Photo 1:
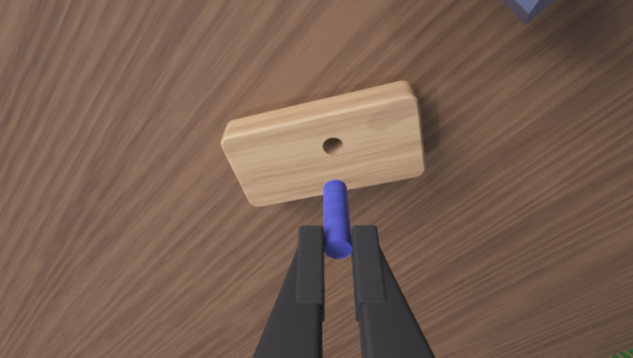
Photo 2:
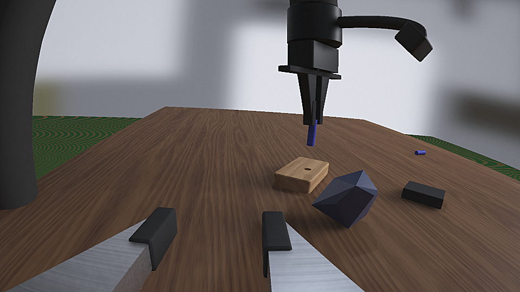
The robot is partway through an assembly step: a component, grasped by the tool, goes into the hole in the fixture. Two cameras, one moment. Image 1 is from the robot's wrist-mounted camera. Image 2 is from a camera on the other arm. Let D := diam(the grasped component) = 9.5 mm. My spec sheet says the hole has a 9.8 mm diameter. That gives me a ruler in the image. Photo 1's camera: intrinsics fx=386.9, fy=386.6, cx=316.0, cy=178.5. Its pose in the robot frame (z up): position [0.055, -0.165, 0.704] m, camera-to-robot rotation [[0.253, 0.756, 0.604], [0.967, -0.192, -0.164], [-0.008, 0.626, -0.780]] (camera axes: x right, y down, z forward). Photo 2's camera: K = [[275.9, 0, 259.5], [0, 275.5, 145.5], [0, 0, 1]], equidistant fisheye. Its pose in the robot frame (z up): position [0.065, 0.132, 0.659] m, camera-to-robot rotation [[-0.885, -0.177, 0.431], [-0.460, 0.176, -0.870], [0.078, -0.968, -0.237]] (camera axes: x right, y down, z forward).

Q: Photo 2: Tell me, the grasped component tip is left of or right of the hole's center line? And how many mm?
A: 0.0 mm
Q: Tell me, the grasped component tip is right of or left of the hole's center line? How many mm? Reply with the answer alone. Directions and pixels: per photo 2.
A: 0.0 mm
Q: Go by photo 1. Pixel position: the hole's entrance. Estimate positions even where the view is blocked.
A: [333, 146]
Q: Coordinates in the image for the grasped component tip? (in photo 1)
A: [335, 188]
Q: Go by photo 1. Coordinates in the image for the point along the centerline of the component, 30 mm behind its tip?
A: [338, 245]
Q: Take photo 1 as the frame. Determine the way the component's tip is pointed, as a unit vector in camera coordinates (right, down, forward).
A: [0.01, -0.63, 0.78]
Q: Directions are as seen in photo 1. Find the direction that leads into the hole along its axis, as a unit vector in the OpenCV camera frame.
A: [0.01, -0.63, 0.78]
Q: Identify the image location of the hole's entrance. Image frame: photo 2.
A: [307, 169]
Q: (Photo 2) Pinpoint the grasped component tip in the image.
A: [310, 145]
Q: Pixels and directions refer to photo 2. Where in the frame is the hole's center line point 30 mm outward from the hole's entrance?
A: [310, 145]
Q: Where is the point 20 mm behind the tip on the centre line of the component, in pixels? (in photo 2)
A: [312, 129]
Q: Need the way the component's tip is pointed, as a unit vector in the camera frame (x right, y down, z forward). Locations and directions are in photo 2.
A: [-0.08, 0.97, 0.24]
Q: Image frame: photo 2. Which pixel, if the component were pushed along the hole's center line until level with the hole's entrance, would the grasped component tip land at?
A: [307, 169]
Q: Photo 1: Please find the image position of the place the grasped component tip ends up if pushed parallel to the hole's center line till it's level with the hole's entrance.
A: [333, 146]
